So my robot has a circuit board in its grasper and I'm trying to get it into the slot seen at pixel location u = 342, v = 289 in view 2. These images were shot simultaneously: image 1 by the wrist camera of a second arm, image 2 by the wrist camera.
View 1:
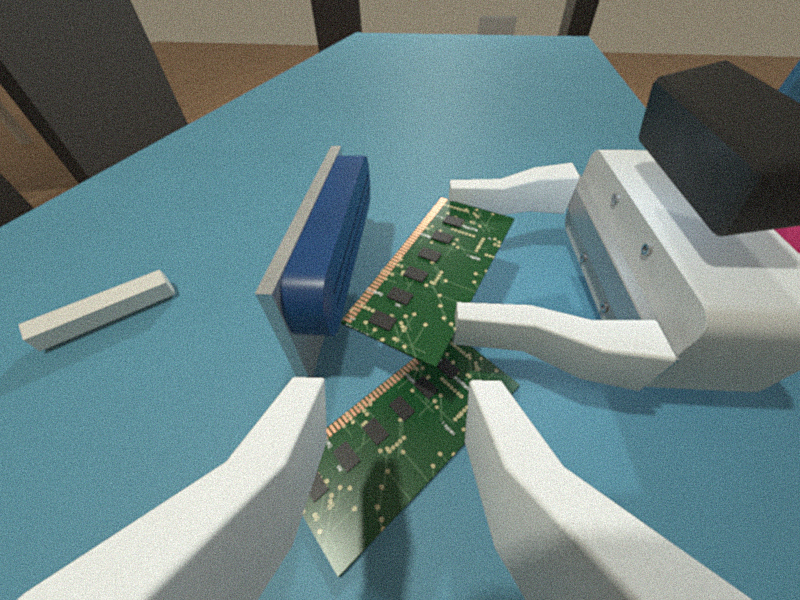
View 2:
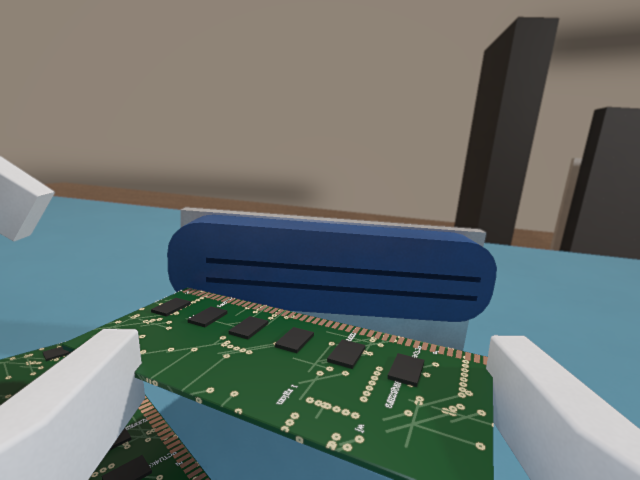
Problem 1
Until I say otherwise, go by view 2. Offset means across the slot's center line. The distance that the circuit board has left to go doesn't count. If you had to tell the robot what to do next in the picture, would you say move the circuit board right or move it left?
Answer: I'd say move it right.

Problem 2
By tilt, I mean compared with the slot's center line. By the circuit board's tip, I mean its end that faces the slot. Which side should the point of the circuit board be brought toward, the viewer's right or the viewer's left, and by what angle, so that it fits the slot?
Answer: The viewer's left, 25°

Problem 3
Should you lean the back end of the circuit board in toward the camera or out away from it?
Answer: away

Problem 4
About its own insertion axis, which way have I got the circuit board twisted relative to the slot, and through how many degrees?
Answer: Counterclockwise, through 3 degrees.
